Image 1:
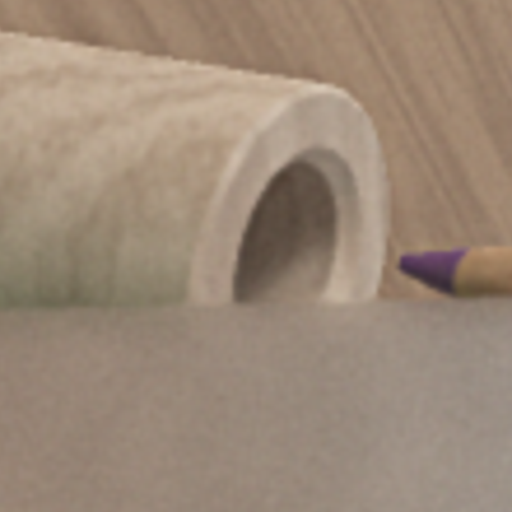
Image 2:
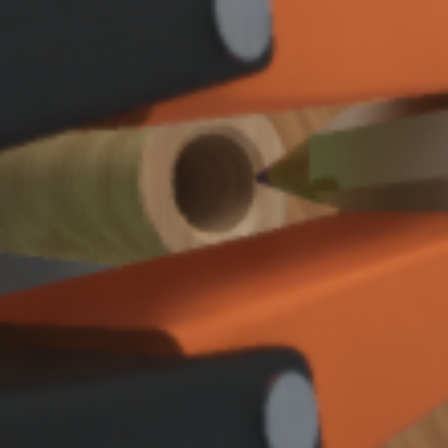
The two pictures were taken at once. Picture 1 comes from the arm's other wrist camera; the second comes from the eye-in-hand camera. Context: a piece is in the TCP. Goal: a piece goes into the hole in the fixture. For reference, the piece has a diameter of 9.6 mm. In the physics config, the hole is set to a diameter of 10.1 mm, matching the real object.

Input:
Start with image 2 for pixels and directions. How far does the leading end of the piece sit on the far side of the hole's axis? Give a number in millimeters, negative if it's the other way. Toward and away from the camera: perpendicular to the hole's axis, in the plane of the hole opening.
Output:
+1
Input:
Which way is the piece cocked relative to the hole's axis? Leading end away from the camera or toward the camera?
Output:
Away
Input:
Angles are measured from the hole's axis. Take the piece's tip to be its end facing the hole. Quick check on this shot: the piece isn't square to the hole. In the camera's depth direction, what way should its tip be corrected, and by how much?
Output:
Toward the camera, 8°
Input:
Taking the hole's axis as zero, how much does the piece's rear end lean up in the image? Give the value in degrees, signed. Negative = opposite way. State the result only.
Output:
+4
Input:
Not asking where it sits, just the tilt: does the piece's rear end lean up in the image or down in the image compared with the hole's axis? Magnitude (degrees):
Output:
Up, 4 degrees
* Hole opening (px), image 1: (299, 262)
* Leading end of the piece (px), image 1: (404, 263)
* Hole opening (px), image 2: (219, 183)
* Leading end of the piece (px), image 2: (259, 178)
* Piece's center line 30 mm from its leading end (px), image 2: (437, 151)
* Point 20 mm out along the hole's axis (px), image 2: (345, 183)
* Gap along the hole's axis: 6 mm
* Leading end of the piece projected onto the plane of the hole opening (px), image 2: (226, 178)
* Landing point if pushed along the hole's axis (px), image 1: (308, 245)
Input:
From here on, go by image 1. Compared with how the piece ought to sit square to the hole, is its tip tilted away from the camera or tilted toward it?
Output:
Away from the camera
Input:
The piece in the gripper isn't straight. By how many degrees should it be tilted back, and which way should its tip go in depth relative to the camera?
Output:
8°, tip toward the camera
